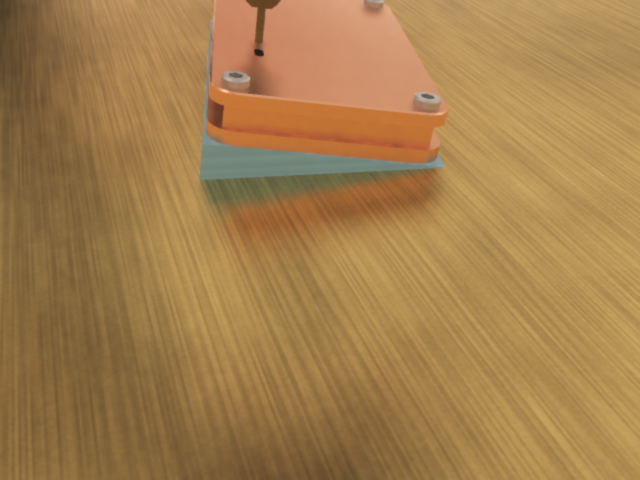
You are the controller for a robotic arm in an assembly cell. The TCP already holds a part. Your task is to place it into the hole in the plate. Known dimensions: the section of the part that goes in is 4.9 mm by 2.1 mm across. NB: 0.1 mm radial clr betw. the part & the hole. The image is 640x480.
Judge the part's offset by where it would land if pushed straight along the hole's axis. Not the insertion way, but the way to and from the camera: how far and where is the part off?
9 mm too far from the camera
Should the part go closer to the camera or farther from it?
Closer
